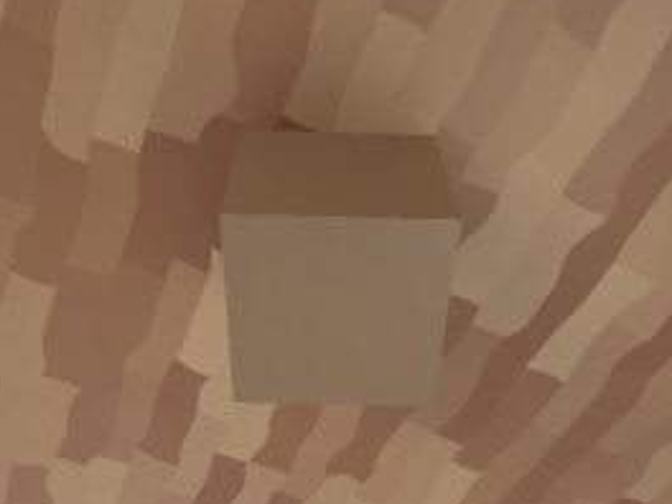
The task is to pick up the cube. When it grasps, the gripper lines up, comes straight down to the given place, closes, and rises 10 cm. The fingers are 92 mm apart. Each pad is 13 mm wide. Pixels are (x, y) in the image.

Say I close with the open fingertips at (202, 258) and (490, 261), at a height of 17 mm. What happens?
It's held firmly, and lifts cleanly.
